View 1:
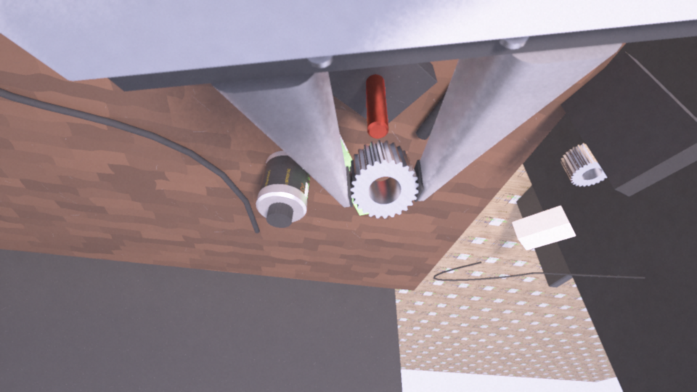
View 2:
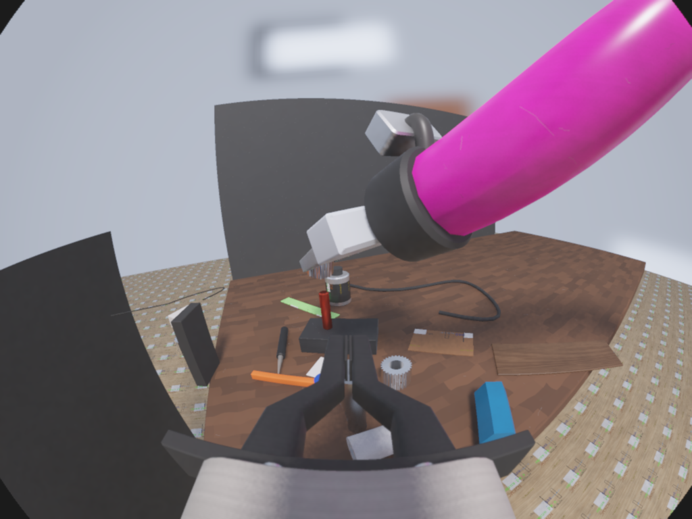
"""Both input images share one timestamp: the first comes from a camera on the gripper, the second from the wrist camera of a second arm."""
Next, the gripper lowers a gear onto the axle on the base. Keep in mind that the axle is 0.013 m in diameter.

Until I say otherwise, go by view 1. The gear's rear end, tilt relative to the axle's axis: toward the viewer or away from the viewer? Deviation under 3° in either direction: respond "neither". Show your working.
If it were straight, the gear would be seen about 46° from end-on
It's seen about 28° from end-on
Its rear end leans 46 - 28 = 18° toward the viewer, so its leading end points away from the viewer
Answer: Toward
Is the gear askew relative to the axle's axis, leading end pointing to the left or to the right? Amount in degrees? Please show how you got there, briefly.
Leading end at (379, 168)
20 mm back along its center line: (384, 187)
If it were straight, that would be at (381, 196)
The difference has a component of 3.1 px to the right
At about 1.98 px/mm, that's 3.1 / 1.98 = 1.6 mm
Its rear end leans asin(1.6 / 20) = 5° that way, so its leading end points to the left
Answer: 5° left
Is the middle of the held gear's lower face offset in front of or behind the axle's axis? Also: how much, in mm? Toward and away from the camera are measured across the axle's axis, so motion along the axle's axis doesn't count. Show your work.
View 1: leading end at (379, 168), axle at (378, 131)
View 2: leading end at (320, 271), axle at (323, 292)
Let g be the gap along the axis, d the offset away from view 1's camera, and s the offset to the right in view 1
s ≈ -0.2 mm
In view 1 it looks 19.9 mm out along the axis: 0.64 g + 0.77 d = 19.9
In view 2 it looks 26.5 mm out along the axis: 0.92 g + 0.33 d - 0.19 s = 26.5
Solving: g = 27.8 mm, d = 2.8 mm
Answer: 2.8 mm behind
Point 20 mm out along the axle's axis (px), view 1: (379, 155)
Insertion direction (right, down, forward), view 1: [0.02, -0.77, 0.63]
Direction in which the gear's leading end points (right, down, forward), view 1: [-0.03, -0.53, 0.84]
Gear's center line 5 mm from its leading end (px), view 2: (320, 268)
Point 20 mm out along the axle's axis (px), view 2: (321, 277)
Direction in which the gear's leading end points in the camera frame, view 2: [-0.06, 0.85, 0.53]
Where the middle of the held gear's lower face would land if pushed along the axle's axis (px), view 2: (322, 291)
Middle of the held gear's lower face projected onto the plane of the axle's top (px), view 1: (377, 135)
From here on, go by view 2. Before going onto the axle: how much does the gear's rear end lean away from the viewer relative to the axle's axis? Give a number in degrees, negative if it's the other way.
-18
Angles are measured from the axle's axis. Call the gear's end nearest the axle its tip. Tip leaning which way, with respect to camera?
Away from the camera.
